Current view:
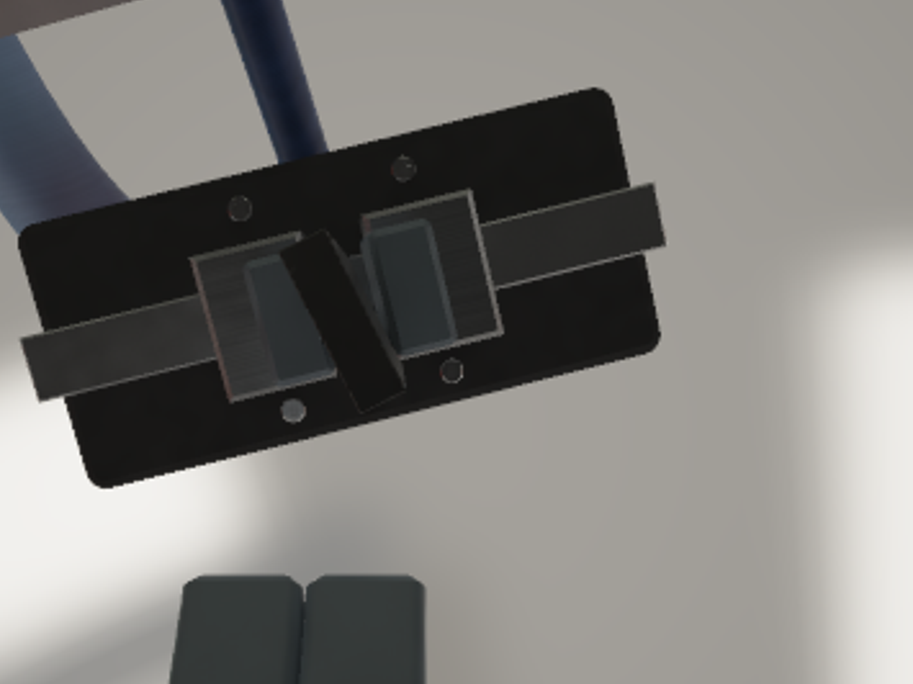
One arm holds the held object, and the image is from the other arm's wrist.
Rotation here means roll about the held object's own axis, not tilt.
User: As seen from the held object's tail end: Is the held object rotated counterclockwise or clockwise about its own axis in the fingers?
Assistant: Clockwise

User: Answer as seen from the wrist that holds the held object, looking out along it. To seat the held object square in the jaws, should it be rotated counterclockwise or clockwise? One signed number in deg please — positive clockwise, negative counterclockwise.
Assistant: -13
